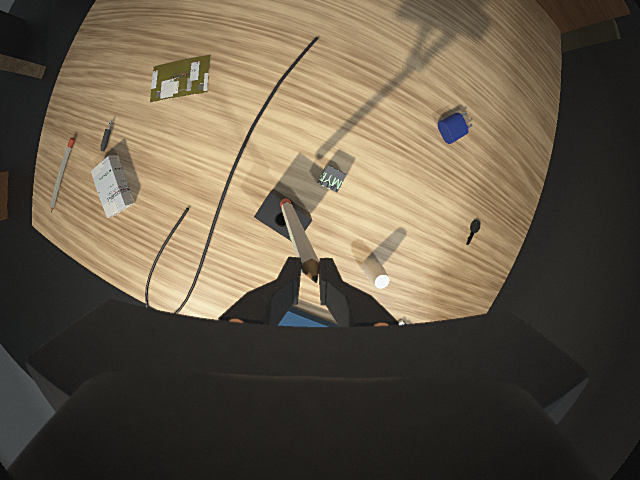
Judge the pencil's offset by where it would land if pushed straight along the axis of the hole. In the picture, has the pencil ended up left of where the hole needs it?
No

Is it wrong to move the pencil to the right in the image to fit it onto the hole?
Yes

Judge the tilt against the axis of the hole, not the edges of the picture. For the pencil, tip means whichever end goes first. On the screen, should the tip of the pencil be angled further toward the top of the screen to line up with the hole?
No

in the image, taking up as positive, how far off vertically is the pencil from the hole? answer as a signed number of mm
+18 mm

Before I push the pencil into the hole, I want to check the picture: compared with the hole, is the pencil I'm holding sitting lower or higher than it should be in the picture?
higher

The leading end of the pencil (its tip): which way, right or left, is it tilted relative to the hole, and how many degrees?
Left, 7°

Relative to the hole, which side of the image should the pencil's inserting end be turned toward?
Right
